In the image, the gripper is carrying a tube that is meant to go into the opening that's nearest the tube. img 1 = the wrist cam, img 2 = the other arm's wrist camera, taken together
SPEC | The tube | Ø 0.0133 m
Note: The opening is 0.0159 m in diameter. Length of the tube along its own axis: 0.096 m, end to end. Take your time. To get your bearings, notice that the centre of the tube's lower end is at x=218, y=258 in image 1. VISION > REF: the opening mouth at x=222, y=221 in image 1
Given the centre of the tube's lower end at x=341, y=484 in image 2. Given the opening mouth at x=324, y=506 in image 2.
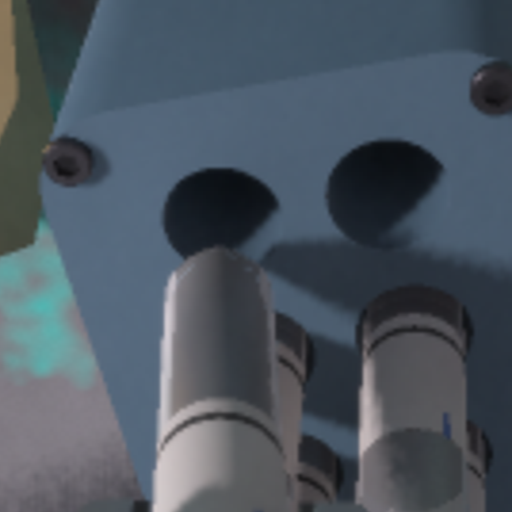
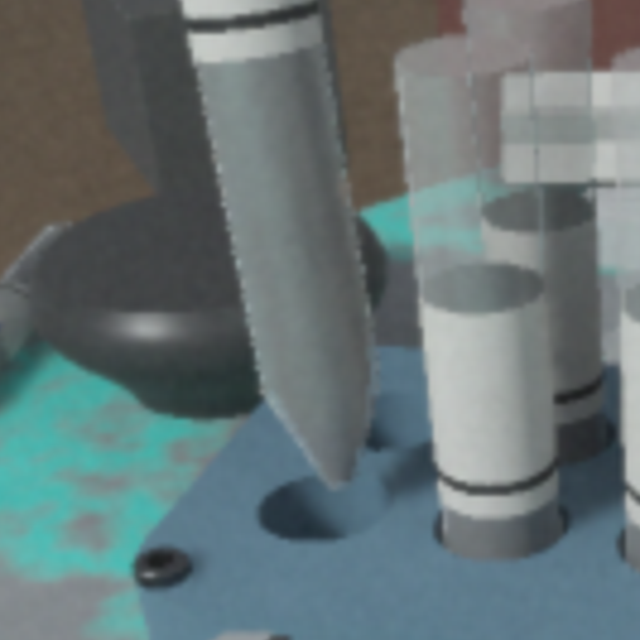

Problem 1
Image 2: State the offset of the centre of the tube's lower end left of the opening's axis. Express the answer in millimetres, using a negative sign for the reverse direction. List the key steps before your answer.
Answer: Tip at x=341, y=484, opening at x=324, y=506
Gap along the axis ≈ 3.8 mm
Pushed straight in, it lands at x=345, y=512
Its miss has a component of 19.9 px right
Scale that way ≈ 8.63 px/mm
Offset = 19.9 / 8.63 = 2.3 mm
Final answer: -2.3

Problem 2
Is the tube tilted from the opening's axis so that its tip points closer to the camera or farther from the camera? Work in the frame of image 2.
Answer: Closer
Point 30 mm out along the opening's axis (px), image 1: x=199, y=358
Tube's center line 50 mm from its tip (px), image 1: x=220, y=463
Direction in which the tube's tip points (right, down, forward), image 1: [0.00, -0.57, 0.82]
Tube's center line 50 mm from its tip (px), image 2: x=255, y=29
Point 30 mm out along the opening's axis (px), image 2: x=288, y=264
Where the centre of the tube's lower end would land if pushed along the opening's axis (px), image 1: x=221, y=242

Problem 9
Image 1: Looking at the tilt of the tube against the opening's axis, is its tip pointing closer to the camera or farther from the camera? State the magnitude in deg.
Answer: Farther, 8 degrees

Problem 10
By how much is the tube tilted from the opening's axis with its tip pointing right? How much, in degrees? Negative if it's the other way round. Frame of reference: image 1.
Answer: -4

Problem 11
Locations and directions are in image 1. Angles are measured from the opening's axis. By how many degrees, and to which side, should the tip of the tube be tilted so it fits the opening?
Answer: 4° to the right
